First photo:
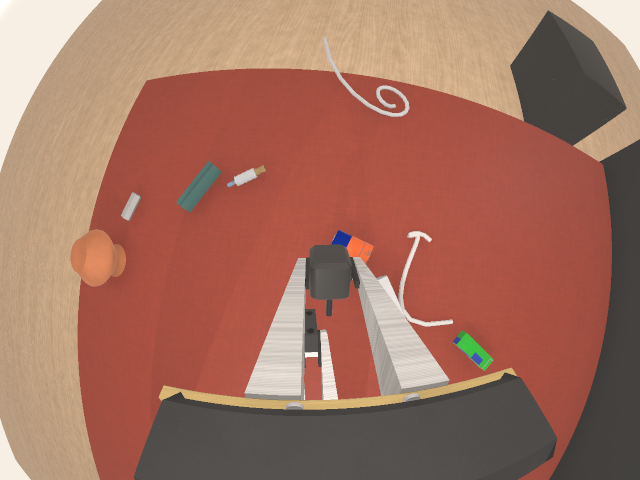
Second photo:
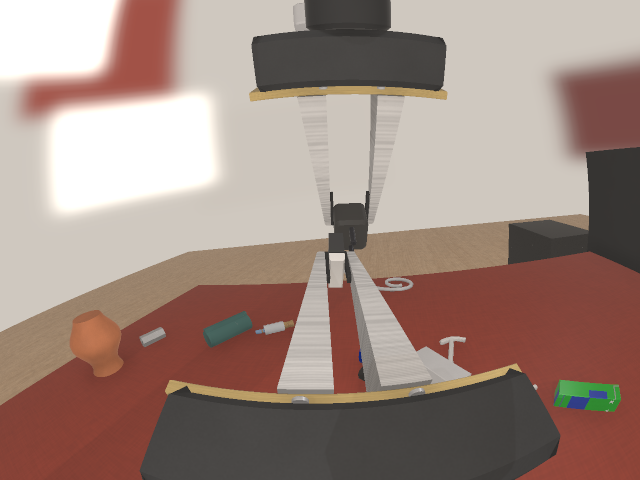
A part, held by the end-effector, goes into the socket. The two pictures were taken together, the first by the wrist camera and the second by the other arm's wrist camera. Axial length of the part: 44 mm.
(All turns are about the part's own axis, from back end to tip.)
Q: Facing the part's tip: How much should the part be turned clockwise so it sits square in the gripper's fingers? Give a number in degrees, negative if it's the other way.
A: 0
